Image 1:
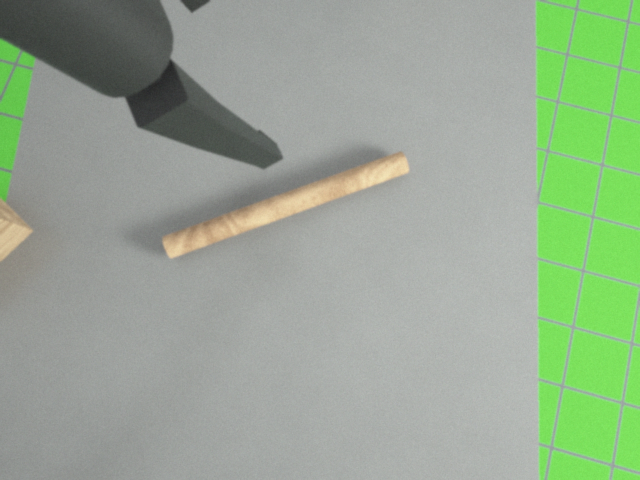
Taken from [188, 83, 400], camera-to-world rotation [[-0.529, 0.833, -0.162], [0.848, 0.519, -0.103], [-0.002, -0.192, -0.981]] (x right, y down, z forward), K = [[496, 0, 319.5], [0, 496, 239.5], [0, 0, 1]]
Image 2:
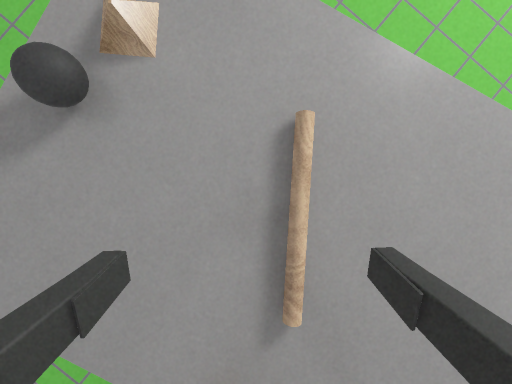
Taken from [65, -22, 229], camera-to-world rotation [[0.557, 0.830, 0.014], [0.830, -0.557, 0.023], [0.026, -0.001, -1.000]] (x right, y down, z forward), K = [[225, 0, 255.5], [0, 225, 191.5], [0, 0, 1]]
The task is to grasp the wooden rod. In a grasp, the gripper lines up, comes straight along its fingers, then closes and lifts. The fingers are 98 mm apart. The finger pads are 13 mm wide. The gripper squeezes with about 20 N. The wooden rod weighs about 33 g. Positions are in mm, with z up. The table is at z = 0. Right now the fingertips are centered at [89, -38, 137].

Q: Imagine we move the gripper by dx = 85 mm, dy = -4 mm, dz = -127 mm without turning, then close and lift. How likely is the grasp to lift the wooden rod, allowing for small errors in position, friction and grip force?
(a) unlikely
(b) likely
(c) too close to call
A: b

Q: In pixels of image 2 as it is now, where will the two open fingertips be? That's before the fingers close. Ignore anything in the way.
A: [245, 297] and [345, 295]

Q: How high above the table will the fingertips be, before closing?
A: 10 mm
